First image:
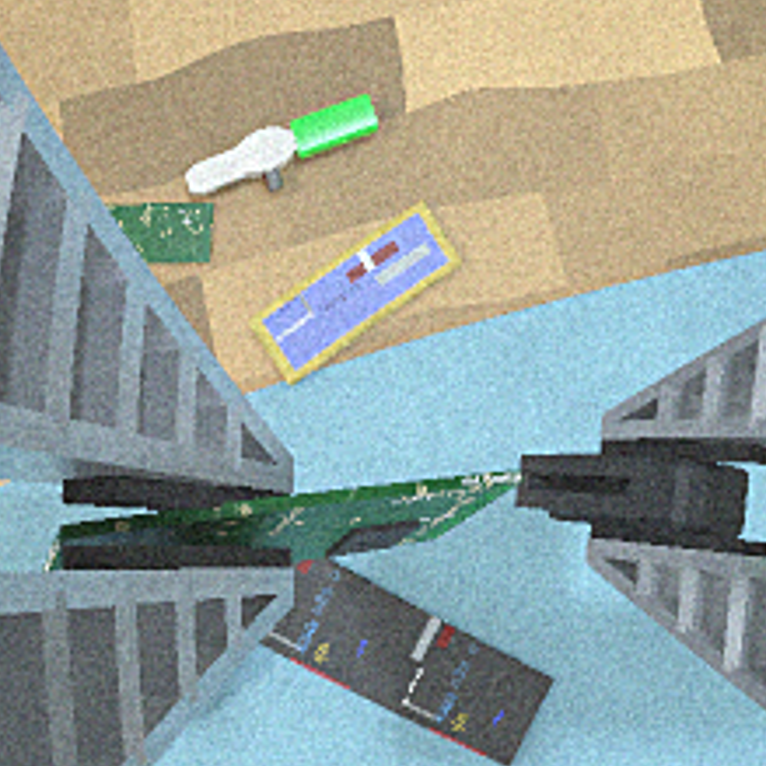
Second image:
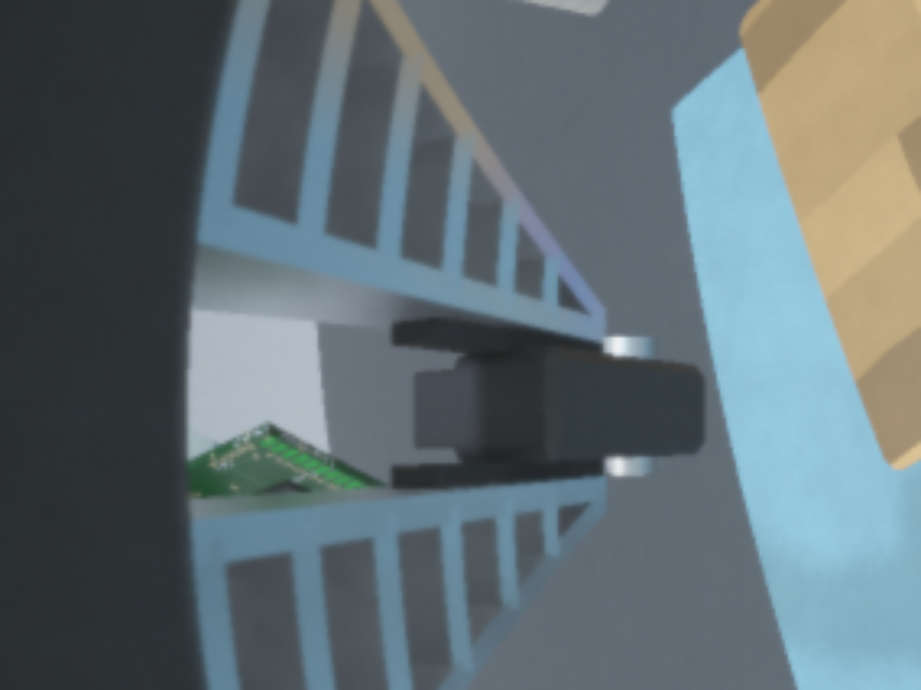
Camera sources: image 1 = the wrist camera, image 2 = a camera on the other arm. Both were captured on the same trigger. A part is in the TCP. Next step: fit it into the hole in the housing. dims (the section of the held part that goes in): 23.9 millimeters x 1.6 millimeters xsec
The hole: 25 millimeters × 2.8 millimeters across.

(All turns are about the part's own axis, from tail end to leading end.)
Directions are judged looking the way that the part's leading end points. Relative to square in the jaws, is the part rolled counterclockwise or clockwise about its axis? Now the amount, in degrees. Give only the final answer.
Counterclockwise, 17°
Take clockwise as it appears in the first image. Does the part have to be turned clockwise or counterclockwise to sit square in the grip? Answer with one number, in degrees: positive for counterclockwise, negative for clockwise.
-17
